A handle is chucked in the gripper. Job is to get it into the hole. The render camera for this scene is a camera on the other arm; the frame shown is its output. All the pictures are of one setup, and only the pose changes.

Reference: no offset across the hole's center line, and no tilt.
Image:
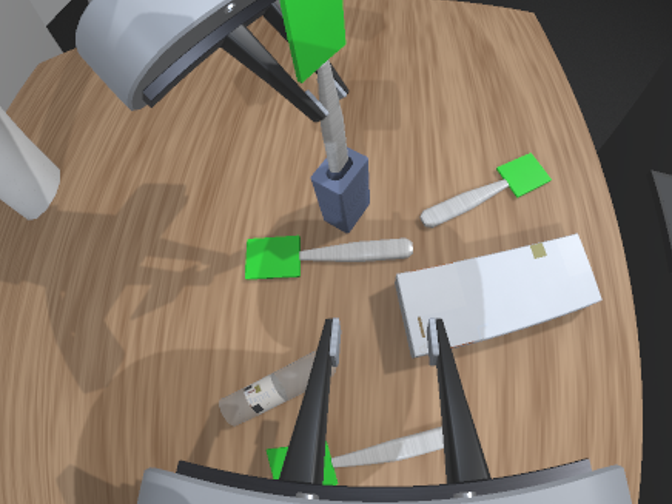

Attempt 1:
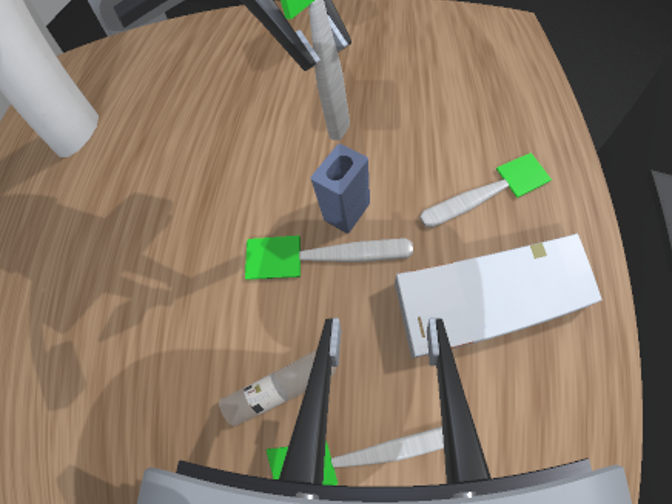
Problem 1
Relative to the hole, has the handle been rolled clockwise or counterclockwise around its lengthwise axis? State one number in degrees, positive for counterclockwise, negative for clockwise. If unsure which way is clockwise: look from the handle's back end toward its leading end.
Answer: 3.4
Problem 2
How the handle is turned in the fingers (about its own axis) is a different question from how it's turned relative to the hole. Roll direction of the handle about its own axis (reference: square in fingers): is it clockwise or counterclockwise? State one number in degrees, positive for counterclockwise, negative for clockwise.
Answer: 17.2
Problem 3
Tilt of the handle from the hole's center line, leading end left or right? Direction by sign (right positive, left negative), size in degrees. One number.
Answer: 2.0
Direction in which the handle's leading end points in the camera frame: [0.03, 0.41, 0.91]
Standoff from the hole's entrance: 33.5 mm

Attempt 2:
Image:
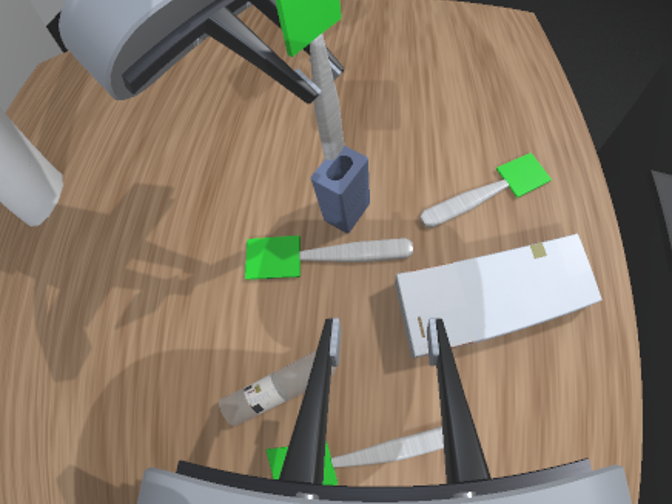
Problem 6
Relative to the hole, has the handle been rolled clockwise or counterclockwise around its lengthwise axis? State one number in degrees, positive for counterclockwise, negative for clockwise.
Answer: 0.0
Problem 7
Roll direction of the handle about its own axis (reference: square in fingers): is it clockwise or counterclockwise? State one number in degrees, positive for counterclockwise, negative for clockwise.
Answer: 0.0
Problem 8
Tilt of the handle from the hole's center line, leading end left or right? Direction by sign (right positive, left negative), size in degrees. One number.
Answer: -0.1
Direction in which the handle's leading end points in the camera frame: [-0.01, 0.43, 0.90]
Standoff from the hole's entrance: 15.3 mm

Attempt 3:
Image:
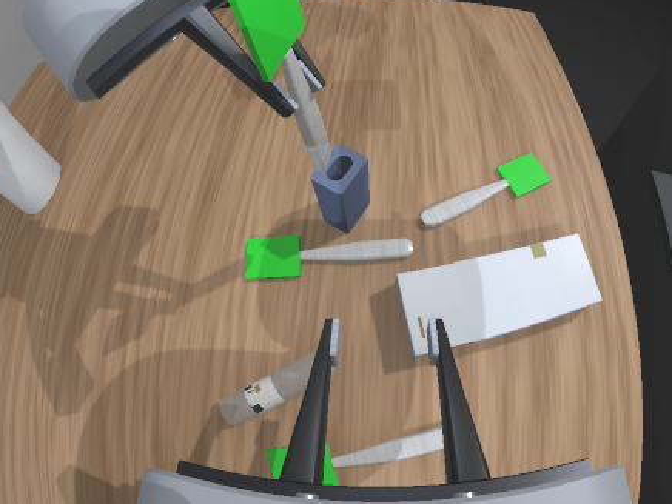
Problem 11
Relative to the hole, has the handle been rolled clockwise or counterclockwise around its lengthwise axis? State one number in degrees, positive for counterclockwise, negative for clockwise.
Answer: 15.6
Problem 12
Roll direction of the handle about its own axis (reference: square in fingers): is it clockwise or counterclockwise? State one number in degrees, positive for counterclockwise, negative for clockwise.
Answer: 19.1
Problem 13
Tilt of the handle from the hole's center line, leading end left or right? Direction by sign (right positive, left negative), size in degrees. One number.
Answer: 3.7
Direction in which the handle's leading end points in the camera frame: [0.04, 0.35, 0.94]
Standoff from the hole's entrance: 20.0 mm
